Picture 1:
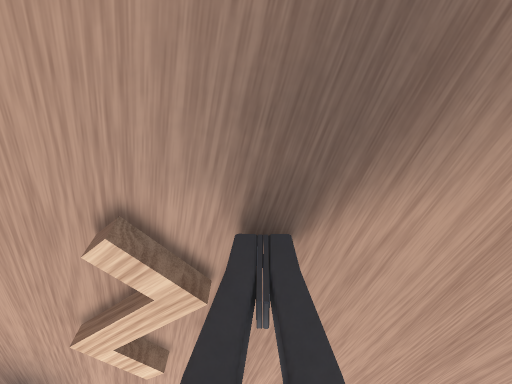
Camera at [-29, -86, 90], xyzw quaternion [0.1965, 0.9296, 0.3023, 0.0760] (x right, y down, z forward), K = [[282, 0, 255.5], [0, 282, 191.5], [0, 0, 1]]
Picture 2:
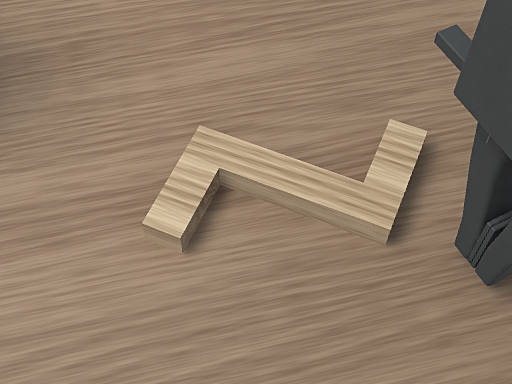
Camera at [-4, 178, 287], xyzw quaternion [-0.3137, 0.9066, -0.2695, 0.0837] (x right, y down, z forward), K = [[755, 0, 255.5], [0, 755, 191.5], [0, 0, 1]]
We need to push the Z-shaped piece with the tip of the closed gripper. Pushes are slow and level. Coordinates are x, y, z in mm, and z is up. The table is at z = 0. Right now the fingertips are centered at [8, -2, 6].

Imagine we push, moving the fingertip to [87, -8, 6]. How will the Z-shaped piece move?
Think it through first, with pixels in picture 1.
The push goes from [263, 247] to [110, 283].
In picture 1, it goes mostly left.
The center of mass is at [136, 315].
The push's line passes above the center of mass.
Pushing left, above the center of mass, turns it counterclockwise.
Answer: It slides, and turns counterclockwise by about 25° (seen from above).
